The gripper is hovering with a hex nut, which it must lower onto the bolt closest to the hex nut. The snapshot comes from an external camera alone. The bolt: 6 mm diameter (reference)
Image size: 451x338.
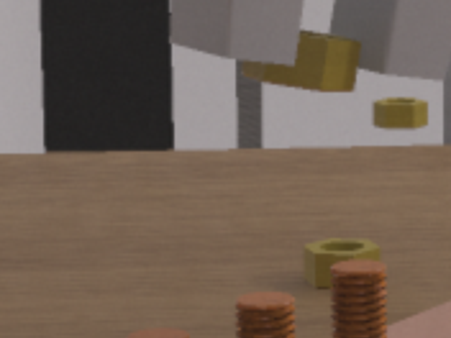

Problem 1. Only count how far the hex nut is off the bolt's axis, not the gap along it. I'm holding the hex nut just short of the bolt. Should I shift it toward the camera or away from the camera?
I should shift it toward the camera.
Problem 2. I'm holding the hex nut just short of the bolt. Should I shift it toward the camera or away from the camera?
I should shift it toward the camera.
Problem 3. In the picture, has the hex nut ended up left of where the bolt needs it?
No
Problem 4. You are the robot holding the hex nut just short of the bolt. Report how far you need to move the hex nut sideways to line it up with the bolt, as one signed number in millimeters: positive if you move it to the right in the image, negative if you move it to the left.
-3.5 mm
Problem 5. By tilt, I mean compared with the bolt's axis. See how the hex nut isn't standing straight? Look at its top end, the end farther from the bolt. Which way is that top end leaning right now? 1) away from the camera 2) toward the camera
1
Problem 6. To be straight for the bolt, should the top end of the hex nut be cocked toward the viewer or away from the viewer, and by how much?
Toward the viewer, 4°
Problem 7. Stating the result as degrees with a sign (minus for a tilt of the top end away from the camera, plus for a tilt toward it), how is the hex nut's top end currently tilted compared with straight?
-4°
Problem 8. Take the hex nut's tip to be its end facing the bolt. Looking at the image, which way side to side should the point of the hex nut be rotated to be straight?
Right
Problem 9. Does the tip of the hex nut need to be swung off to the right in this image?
Yes.
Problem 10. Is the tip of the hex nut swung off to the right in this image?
No.
